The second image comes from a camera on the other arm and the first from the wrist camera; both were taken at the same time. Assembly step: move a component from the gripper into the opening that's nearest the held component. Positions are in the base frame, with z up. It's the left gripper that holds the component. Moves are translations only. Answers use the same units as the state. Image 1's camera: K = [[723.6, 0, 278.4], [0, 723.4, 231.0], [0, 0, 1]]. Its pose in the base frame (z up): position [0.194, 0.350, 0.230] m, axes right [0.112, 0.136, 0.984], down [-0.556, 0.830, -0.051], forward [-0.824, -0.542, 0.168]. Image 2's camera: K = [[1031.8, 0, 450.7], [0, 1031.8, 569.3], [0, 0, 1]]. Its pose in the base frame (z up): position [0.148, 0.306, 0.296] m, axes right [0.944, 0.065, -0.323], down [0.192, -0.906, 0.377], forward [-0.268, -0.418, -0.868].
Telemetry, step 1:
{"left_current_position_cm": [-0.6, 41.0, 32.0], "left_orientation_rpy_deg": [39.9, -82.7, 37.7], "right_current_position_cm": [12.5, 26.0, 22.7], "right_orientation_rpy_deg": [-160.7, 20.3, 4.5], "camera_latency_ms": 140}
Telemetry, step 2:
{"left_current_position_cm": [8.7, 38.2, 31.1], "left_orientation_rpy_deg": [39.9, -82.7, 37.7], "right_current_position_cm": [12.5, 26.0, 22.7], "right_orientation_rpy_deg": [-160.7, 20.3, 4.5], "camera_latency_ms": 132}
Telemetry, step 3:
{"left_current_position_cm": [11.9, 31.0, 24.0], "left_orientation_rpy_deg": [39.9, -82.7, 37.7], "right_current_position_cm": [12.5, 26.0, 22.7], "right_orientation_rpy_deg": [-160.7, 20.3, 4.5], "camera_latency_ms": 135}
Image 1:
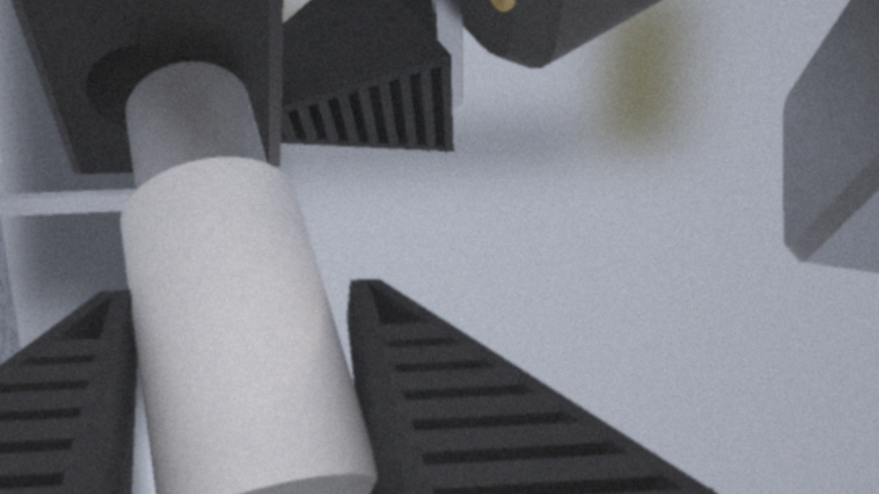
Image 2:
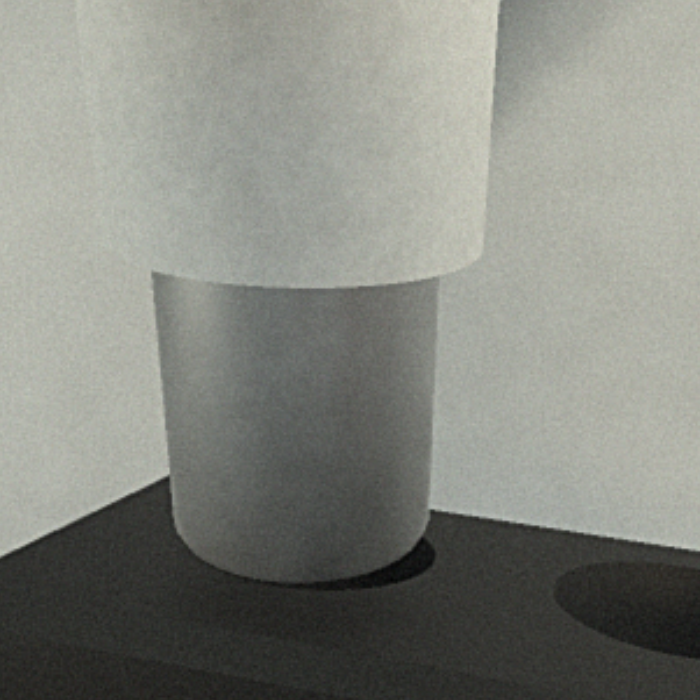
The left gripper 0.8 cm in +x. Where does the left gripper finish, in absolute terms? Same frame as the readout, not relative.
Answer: [12.7, 31.0, 24.0]

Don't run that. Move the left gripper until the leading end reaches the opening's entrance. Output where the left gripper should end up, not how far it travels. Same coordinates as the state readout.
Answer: [11.8, 30.6, 23.5]
